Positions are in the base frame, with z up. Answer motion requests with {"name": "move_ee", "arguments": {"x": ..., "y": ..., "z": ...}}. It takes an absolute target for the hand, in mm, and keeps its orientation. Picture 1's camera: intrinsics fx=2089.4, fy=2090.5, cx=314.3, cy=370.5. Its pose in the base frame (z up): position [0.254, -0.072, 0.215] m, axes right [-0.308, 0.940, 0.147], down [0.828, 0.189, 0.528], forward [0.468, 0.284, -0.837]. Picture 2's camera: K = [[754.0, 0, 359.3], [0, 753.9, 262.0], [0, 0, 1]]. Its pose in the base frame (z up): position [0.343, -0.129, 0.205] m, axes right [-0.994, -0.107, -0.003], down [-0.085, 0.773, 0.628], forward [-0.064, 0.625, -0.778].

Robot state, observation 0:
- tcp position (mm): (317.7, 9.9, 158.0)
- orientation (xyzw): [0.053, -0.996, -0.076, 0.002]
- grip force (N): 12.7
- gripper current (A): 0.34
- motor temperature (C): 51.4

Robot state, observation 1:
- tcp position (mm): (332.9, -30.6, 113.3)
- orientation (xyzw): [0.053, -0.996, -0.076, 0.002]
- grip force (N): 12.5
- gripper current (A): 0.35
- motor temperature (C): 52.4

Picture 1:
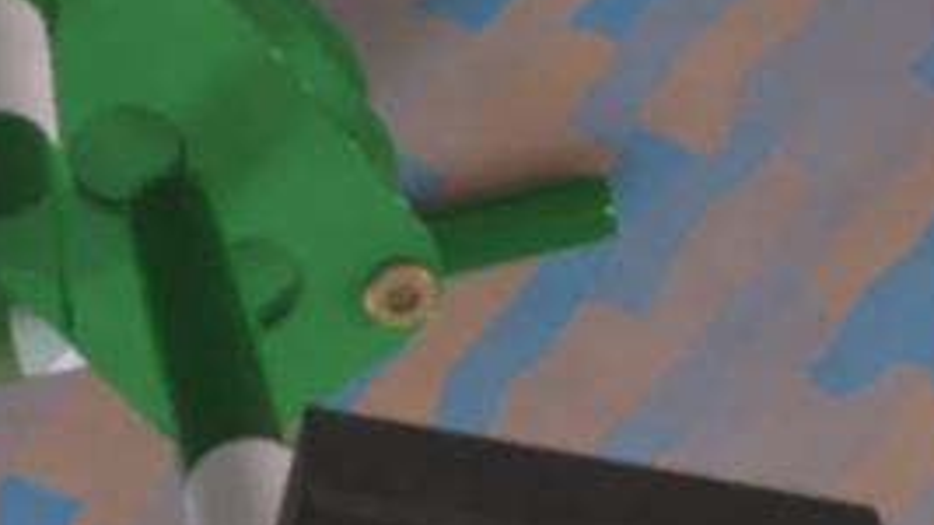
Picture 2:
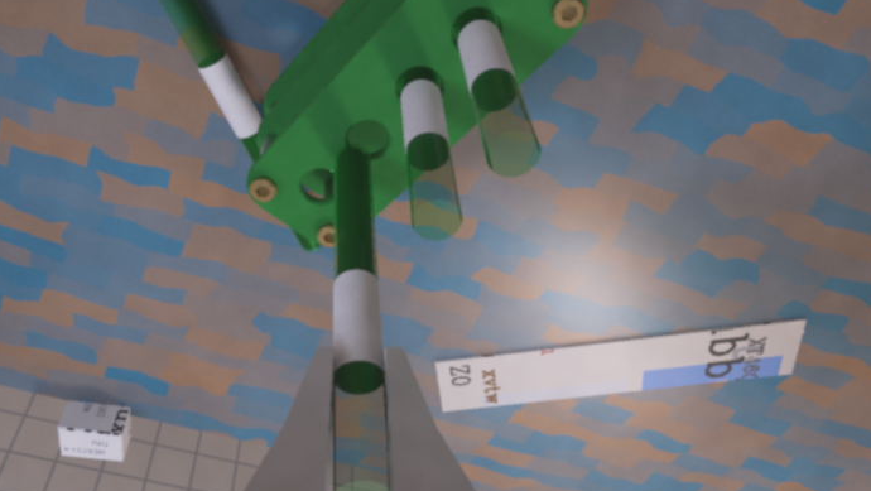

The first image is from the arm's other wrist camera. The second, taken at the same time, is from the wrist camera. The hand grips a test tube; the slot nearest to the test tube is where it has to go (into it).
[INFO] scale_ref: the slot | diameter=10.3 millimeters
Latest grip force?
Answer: 12.5 N
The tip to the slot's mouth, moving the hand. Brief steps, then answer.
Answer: Now at (332.9, -30.6, 113.3)
Move by (-3.3, -5.2, -0.3)
x: 332.9 - 3.3 = 329.6
y: -30.6 - 5.2 = -35.8
z: 113.3 - 0.3 = 113.0
Final answer: {"name": "move_ee", "arguments": {"x": 329.6, "y": -35.8, "z": 113.0}}
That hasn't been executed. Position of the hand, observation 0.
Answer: (317.7, 9.9, 158.0)
